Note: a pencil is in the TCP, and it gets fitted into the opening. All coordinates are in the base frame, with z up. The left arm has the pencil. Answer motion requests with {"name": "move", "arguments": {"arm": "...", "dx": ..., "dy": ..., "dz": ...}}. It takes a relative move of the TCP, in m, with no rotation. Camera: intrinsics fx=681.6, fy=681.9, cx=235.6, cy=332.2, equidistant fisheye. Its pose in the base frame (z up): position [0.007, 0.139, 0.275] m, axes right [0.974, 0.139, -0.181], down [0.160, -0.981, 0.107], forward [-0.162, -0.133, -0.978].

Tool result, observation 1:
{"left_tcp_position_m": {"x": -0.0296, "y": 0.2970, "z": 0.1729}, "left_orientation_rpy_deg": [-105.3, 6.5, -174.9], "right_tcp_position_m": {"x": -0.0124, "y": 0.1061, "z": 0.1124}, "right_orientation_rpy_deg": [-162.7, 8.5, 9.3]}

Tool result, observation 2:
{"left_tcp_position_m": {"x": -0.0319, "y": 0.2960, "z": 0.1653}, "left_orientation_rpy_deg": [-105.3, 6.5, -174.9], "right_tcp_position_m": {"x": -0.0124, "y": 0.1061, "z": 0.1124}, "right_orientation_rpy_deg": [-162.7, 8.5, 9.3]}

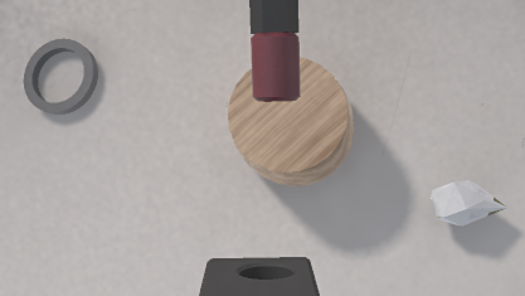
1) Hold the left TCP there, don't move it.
{"name": "move", "arguments": {"arm": "left", "dx": 0.0000, "dy": 0.0000, "dz": 0.0000}}
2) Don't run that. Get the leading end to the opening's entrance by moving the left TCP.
{"name": "move", "arguments": {"arm": "left", "dx": 0.0020, "dy": -0.0374, "dz": -0.0076}}
